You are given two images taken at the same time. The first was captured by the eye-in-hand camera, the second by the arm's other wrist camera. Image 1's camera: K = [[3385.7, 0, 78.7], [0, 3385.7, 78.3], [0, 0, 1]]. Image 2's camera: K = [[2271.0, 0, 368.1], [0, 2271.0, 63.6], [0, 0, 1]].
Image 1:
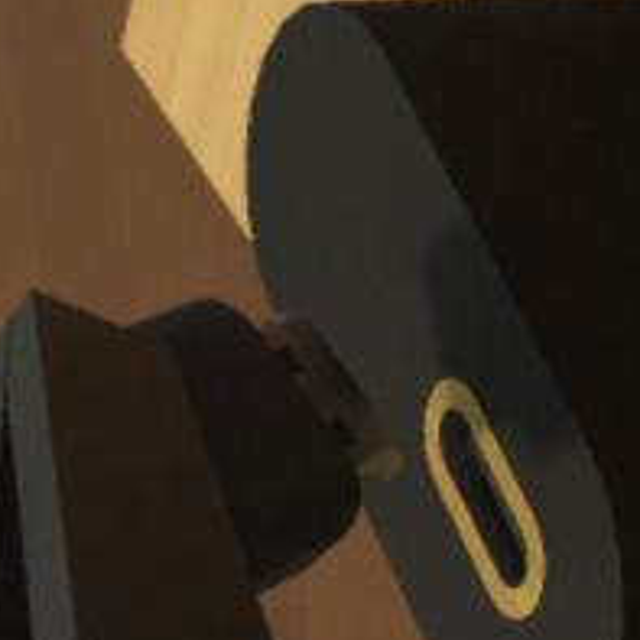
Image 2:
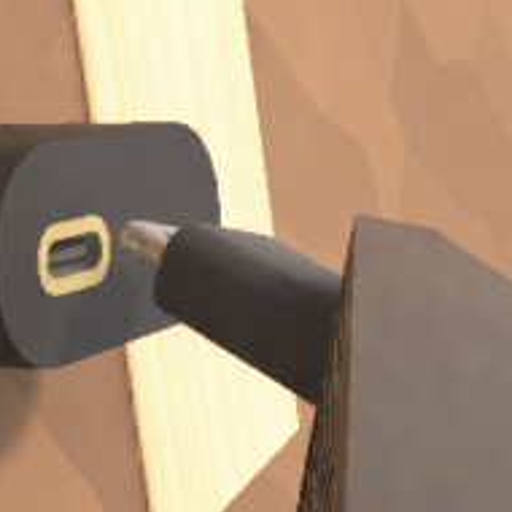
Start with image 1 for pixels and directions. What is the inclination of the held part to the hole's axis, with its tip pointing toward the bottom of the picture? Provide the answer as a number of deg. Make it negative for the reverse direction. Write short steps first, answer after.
Tip at (338, 394)
10 mm back along its center line: (208, 454)
If it were straight, that would be at (118, 415)
The difference has a component of 48.5 px toward the bottom of the picture
At about 25.16 px/mm, that's 48.5 / 25.16 = 1.9 mm
Its tail end leans asin(1.9 / 10) = 11° that way, so its tip points toward the top of the picture
Answer: -11
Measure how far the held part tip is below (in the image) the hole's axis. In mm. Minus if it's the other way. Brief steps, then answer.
Tip at (338, 394), hole at (483, 496)
Gap along the axis ≈ 4.1 mm
Pushed straight in, it lands at (423, 386)
Its miss has a component of 115.7 px toward the top of the picture
Scale that way ≈ 24.23 px/mm
Offset = 115.7 / 24.23 = 4.8 mm
Answer: -4.8
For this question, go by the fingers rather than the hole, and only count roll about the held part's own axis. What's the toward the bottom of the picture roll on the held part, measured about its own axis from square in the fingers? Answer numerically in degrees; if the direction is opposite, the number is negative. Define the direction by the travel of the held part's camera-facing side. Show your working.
Across its tip, its midline runs from (280, 316) to (396, 474)
Square in the fingers, that would run from (270, 328) to (407, 462)
So it's rolled about 11° toward the bottom of the picture
Answer: 11
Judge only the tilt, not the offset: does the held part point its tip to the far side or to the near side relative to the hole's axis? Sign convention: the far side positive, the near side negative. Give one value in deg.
30
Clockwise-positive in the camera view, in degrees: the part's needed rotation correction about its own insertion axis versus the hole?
-11°
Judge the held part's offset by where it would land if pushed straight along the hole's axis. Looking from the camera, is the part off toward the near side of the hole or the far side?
Far side
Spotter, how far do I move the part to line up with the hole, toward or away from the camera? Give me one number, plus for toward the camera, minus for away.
+4.0 mm
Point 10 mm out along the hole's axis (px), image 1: (263, 520)
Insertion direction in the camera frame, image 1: [0.92, -0.05, 0.39]
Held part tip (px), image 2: (159, 239)
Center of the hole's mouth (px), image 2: (74, 254)
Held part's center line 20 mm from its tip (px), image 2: (320, 334)
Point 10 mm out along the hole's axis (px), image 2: (194, 255)
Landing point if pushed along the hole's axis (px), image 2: (113, 239)
